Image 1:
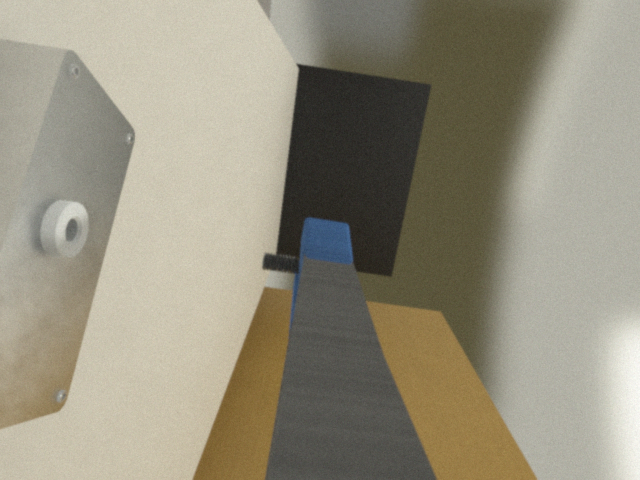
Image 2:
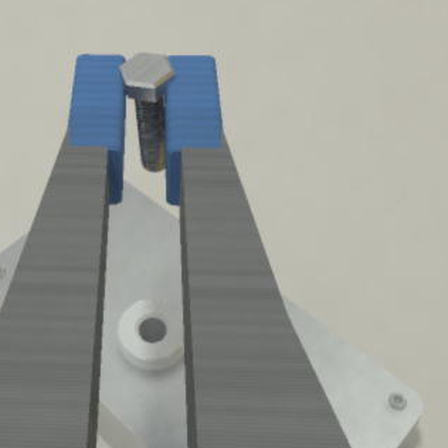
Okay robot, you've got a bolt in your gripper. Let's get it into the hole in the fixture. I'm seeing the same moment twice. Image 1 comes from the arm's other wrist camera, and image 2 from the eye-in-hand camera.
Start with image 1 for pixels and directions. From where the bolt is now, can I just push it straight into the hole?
Not yet. Tilt the bolt's back end 4° away from the camera, pivoting on its tip. Move the bolt 1.0 mm up in the image and 2.3 mm toward the camera. Then slide it straight in.
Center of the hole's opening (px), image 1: (74, 230)
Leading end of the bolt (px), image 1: (263, 261)
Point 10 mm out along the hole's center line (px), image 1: (106, 235)
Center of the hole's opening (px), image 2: (152, 328)
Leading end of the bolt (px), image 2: (155, 162)
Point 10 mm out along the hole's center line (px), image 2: (151, 305)
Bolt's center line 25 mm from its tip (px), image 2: (147, 76)
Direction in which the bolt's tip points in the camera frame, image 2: [0.10, 0.75, 0.66]
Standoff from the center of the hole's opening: 59.7 mm
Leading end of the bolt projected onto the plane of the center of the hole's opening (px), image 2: (160, 323)
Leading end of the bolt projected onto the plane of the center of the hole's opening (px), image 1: (77, 234)
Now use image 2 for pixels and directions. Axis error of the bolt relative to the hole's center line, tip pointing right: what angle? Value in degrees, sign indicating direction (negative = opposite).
2
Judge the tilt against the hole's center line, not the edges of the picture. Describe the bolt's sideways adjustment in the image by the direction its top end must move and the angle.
Right, 2°
